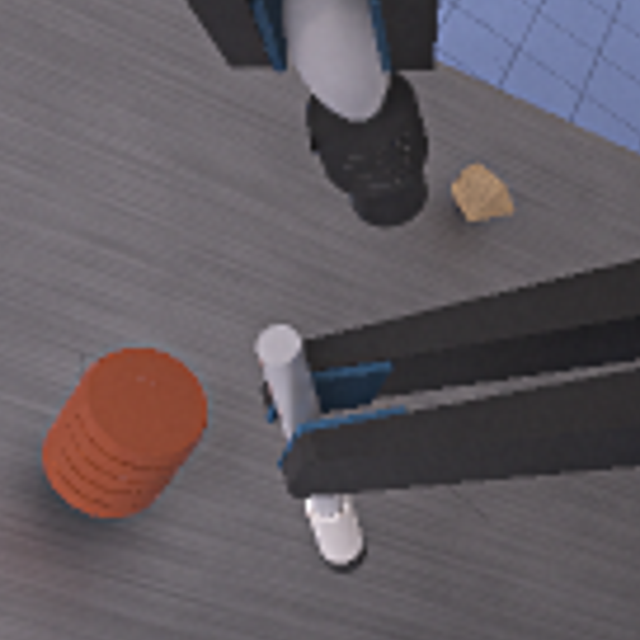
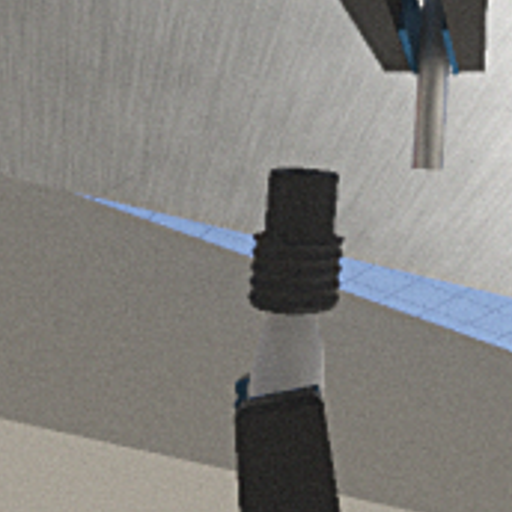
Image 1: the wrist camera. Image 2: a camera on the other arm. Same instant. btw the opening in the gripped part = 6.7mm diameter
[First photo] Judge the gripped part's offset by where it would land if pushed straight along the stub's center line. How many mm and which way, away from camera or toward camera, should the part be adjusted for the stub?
20.0 mm toward the camera.
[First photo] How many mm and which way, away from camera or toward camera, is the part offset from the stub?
20.0 mm away from the camera.
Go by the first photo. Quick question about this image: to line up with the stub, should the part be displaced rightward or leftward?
It should be displaced leftward.
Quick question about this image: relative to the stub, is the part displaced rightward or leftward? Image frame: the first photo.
It's displaced rightward.
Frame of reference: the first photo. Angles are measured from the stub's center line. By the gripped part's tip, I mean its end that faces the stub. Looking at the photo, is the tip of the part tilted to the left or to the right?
To the right.
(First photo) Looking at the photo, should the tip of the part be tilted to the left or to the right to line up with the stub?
To the left.
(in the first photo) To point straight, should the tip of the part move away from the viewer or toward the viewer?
away
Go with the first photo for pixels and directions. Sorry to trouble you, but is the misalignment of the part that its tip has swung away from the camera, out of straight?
No
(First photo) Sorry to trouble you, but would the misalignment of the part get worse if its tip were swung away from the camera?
No
